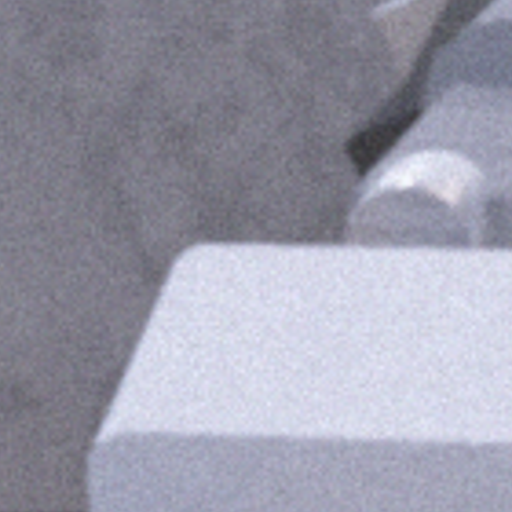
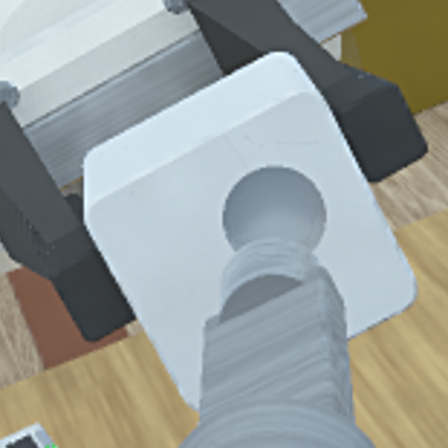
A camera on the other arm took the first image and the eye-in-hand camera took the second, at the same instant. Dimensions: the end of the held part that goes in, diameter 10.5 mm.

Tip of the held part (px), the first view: (407, 249)
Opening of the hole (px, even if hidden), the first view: (334, 401)
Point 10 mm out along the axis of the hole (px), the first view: (349, 344)
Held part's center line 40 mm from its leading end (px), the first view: (503, 131)
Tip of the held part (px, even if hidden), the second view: (273, 285)
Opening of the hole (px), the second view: (274, 218)
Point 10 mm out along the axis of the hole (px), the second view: (282, 237)
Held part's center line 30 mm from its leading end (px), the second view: (275, 412)
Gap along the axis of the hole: 28.5 mm
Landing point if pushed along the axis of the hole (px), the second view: (251, 226)
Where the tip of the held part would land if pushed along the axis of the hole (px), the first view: (373, 396)

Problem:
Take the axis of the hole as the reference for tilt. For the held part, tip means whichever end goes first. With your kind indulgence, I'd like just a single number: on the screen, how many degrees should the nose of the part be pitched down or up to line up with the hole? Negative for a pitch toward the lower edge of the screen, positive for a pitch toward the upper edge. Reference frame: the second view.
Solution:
-8°

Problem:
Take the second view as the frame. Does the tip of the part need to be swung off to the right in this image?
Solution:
No.

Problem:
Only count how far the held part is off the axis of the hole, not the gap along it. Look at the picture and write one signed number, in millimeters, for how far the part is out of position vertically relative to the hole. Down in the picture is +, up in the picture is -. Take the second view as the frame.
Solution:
+0.9 mm

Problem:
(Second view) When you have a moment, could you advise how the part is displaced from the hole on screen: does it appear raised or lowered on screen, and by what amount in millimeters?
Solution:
Lowered, 0.9 mm

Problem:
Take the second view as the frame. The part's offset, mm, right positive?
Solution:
-2.6 mm

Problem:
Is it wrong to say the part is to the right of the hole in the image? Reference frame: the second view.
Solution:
Yes
